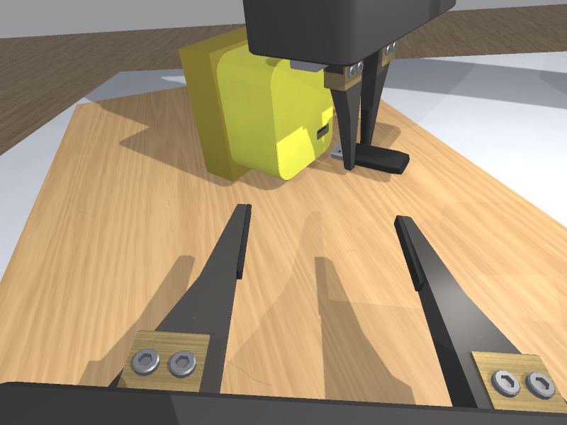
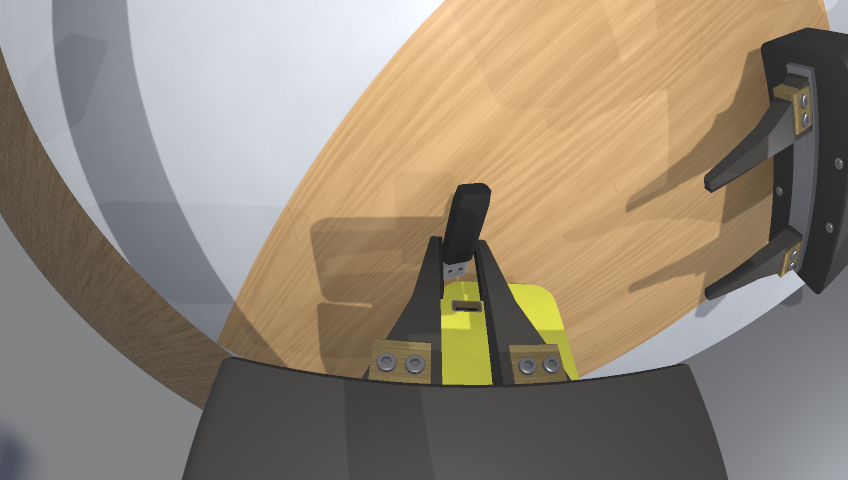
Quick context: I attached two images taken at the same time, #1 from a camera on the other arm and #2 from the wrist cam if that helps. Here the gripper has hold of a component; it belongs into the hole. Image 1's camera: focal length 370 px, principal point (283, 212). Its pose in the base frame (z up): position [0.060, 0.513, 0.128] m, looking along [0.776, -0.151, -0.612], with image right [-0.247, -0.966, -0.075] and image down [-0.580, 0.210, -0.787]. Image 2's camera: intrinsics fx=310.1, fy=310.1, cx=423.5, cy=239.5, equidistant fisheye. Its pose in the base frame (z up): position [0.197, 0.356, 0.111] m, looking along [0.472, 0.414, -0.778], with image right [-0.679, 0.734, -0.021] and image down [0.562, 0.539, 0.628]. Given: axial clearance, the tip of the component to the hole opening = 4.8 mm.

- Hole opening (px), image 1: (322, 131)
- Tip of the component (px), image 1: (335, 149)
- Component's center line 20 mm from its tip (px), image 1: (361, 155)
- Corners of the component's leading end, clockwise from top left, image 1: (338, 140), (340, 145), (331, 158), (329, 153)
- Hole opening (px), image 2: (467, 306)
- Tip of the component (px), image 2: (451, 274)
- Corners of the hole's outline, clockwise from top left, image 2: (452, 301), (480, 302), (481, 311), (453, 310)
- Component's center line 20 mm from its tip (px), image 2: (459, 244)
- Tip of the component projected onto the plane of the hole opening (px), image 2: (449, 281)
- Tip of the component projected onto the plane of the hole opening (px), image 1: (328, 147)

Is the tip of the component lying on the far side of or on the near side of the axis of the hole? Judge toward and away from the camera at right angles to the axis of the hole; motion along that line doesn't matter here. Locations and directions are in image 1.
Far side

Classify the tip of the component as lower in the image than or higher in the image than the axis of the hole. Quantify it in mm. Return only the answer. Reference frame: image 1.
9 mm lower

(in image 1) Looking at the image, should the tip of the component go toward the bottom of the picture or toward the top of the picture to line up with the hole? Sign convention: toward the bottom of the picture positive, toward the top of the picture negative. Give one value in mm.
-9

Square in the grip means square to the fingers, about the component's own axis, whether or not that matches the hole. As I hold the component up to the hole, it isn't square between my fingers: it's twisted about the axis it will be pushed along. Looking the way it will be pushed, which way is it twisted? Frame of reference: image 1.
Counterclockwise

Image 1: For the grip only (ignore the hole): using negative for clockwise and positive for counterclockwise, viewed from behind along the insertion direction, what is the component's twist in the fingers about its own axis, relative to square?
21°

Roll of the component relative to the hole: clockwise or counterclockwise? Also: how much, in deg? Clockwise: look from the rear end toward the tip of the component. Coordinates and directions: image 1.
21° counterclockwise

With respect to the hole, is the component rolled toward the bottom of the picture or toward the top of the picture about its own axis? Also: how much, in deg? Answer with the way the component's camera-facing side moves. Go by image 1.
21° down

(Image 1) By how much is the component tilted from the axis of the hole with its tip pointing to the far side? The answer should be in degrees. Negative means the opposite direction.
4

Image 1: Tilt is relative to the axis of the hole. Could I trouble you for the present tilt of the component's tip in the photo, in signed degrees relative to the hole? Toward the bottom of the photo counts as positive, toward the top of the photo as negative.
+3°

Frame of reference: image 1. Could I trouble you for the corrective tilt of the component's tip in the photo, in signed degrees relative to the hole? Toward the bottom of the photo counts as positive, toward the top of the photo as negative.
-3°

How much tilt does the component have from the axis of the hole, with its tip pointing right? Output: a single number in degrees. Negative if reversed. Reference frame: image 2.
-3

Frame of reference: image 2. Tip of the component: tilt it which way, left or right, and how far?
3° to the right
